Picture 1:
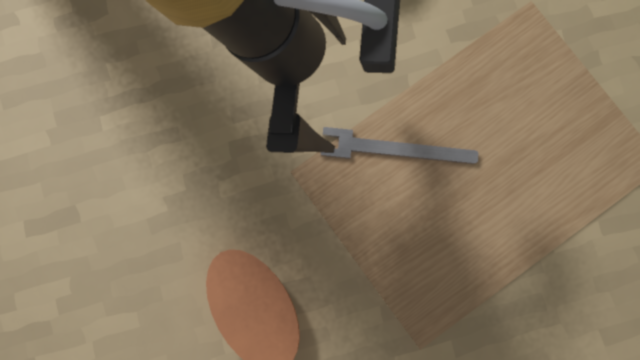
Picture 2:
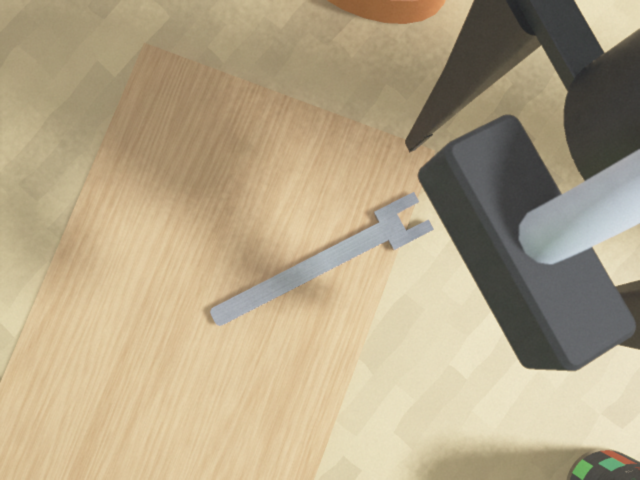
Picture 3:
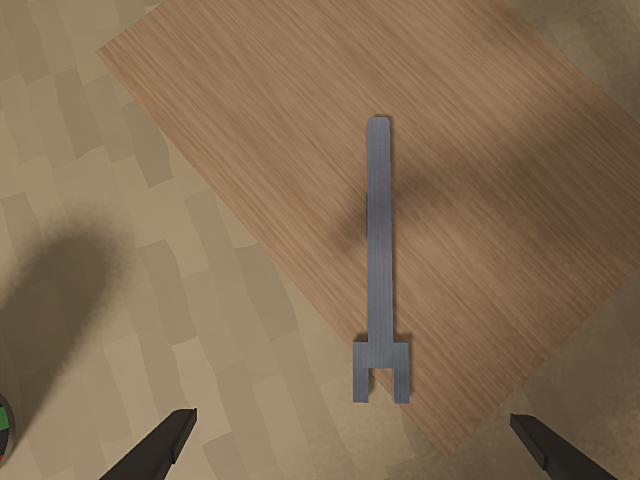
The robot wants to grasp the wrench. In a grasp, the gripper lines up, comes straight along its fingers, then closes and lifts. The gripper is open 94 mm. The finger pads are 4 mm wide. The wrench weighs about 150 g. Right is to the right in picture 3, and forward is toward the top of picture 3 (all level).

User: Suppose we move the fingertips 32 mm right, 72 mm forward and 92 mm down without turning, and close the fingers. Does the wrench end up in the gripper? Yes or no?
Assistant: No

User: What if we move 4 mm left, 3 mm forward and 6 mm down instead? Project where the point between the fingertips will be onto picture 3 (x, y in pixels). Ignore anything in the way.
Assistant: (338, 401)

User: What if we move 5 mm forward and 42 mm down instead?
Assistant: (345, 380)

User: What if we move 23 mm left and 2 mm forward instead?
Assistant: (277, 409)

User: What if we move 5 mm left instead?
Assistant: (336, 416)

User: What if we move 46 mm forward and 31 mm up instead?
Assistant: (359, 247)

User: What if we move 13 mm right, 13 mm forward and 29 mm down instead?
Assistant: (381, 362)

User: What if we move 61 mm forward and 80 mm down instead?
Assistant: (340, 256)

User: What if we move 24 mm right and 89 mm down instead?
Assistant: (387, 378)
